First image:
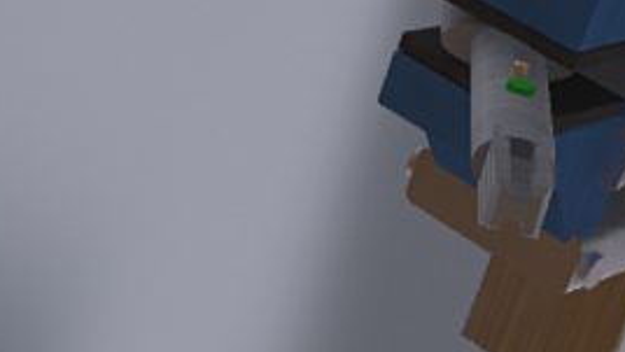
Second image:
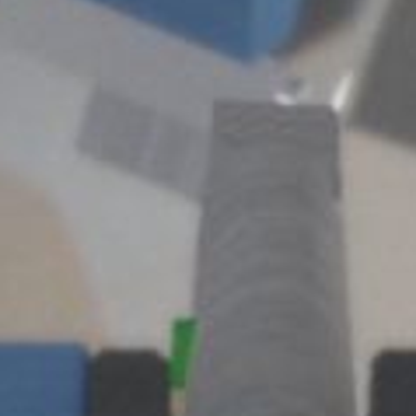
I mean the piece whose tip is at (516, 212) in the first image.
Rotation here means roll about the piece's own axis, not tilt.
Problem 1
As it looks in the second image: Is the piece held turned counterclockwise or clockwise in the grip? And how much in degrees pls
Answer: 4° clockwise
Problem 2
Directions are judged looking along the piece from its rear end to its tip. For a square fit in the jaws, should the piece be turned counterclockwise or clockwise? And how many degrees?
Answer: 4° counterclockwise
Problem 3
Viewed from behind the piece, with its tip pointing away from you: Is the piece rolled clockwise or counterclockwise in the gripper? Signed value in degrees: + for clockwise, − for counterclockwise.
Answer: 4
